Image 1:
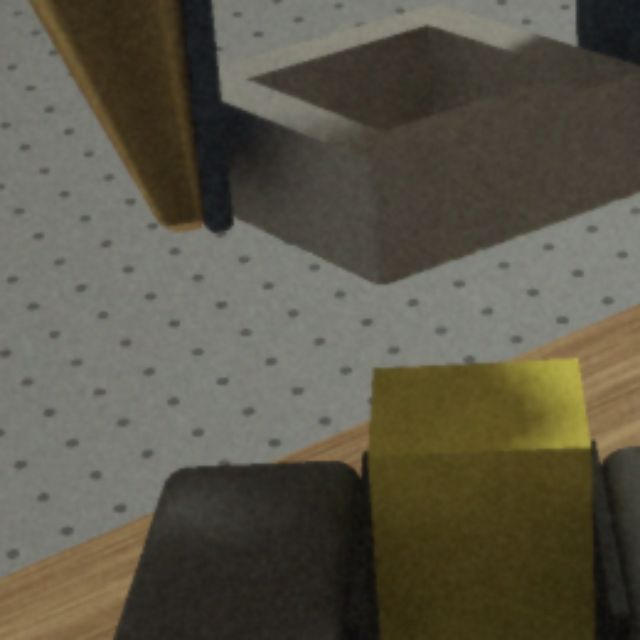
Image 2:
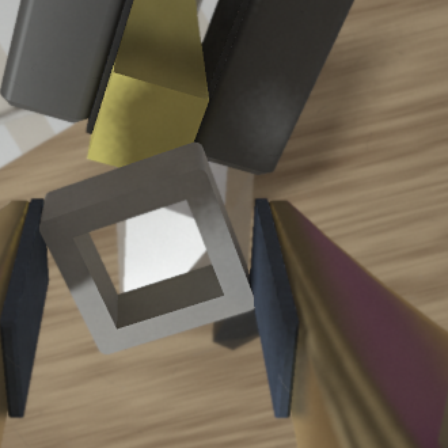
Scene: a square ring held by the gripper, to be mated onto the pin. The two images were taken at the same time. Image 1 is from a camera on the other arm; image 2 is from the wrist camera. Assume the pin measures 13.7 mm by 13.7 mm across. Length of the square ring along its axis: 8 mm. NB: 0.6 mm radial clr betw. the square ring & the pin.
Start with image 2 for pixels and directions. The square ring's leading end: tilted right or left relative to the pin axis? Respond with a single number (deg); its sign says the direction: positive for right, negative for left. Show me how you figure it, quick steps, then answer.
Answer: Leading end at (149, 234)
10 mm back along its center line: (150, 275)
If it were straight, that would be at (148, 277)
The difference has a component of 1.7 px right
At about 8.02 px/mm, that's 1.7 / 8.02 = 0.2 mm
Its rear end leans asin(0.2 / 10) = 1° that way, so its leading end points left
Answer: -1
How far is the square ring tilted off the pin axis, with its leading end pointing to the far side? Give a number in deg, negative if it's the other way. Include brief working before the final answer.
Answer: Leading end at (149, 234)
10 mm back along its center line: (150, 275)
If it were straight, that would be at (148, 277)
The difference has a component of 2.0 px to the near side
At about 6.62 px/mm, that's 2.0 / 6.62 = 0.3 mm
Its rear end leans asin(0.3 / 10) = 2° that way, so its leading end points to the far side
Answer: 2
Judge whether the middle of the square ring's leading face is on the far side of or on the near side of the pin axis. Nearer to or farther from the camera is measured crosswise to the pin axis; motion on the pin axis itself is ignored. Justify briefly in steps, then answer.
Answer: Image 2: leading end at (149, 234), pin at (147, 130)
Image 1: leading end at (415, 194), pin at (477, 405)
Let g be the gap along the axis, d the offset away from image 2's camera, and s the offset to the right in image 2
s ≈ 0.6 mm
In image 2 it looks 14.1 mm out along the axis: 0.42 g + 0.91 d - 0.01 s = 14.1
In image 1 it looks 14.1 mm out along the axis: 0.91 g + 0.4 d - 0.12 s = 14.1
Solving: g = 11.0 mm, d = 10.4 mm
Answer: far side
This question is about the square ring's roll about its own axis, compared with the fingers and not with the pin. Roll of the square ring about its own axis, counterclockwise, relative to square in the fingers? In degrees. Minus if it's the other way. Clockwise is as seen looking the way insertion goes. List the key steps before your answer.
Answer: Across its leading end, its midline runs from (74, 259) to (226, 209)
Square in the fingers, that would run from (68, 235) to (230, 234)
So it's rolled about 20° counterclockwise
Answer: 20
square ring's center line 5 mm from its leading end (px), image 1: (410, 122)
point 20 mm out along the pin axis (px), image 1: (463, 103)
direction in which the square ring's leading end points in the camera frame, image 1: [0.08, 0.87, 0.48]
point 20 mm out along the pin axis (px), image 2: (145, 200)
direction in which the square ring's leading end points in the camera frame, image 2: [-0.01, -0.47, 0.88]
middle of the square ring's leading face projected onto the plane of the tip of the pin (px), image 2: (149, 195)
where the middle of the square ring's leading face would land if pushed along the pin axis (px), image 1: (423, 348)
